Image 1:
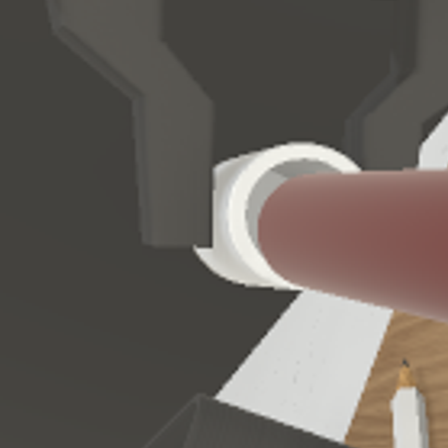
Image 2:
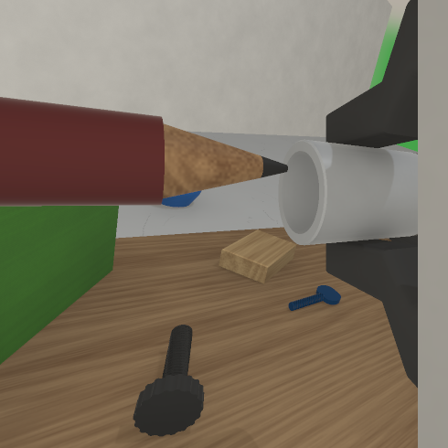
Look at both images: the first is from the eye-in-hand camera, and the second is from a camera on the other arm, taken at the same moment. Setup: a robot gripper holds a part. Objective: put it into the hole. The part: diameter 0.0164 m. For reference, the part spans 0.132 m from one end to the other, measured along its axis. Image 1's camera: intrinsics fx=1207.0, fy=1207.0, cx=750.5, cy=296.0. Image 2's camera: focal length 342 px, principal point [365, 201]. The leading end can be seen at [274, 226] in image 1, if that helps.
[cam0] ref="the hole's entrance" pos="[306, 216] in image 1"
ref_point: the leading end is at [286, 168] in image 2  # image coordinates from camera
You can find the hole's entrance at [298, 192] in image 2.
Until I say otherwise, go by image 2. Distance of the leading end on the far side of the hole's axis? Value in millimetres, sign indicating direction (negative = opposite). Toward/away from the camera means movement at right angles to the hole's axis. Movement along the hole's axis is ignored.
2
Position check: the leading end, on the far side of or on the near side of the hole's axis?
Far side
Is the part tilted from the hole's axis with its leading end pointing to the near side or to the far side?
Near side
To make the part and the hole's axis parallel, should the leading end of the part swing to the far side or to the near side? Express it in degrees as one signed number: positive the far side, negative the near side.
2
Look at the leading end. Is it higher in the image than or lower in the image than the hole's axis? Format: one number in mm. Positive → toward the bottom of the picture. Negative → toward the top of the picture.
-5
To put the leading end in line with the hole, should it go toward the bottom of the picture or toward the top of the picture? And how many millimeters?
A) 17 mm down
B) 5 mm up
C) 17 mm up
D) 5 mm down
D
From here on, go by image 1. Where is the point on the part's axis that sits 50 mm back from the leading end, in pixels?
[374, 237]
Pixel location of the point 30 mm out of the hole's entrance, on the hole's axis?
[364, 212]
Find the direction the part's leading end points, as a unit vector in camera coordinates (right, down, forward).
[-0.57, -0.07, 0.82]
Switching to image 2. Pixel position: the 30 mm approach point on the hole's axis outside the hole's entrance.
[141, 189]
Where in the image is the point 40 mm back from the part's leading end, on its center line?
[50, 154]
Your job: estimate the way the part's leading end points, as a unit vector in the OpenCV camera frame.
[0.82, 0.00, 0.57]
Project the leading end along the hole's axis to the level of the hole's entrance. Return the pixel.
[295, 169]
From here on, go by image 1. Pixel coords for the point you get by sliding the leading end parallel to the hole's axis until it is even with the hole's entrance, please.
[271, 227]
